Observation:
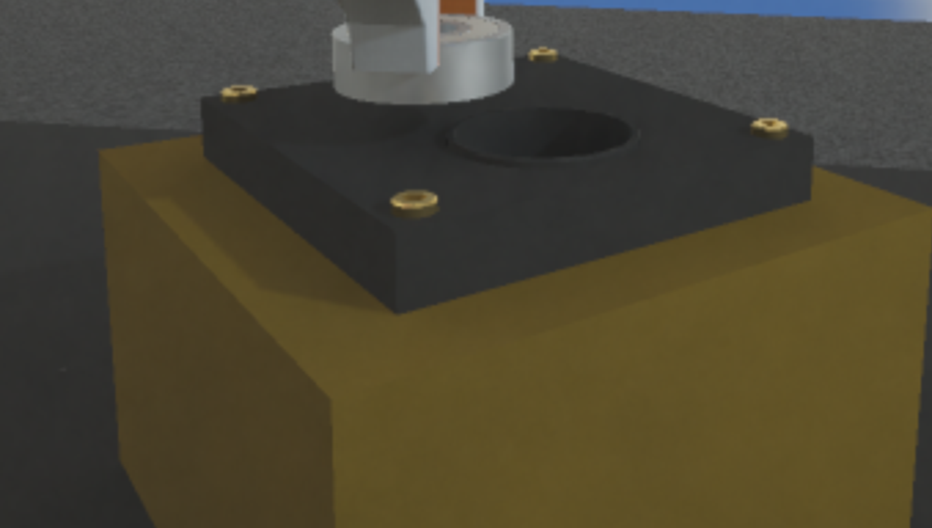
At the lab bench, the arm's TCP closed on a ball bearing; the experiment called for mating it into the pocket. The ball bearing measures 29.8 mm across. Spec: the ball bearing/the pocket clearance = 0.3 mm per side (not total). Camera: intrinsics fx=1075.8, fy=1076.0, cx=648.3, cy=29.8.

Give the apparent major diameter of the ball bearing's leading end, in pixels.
179 px

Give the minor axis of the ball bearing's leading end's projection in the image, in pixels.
41 px

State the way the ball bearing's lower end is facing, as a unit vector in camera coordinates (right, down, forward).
[-0.01, 0.98, 0.19]

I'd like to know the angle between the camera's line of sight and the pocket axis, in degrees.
74°

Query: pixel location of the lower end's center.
(425, 81)

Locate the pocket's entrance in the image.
(544, 130)

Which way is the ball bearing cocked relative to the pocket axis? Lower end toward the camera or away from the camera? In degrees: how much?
0°

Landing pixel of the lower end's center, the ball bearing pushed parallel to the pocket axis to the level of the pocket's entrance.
(425, 125)

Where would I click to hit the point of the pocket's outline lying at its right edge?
(632, 129)

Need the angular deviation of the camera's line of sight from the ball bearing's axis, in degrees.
77°

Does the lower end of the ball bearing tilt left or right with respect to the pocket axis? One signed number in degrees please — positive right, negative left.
1
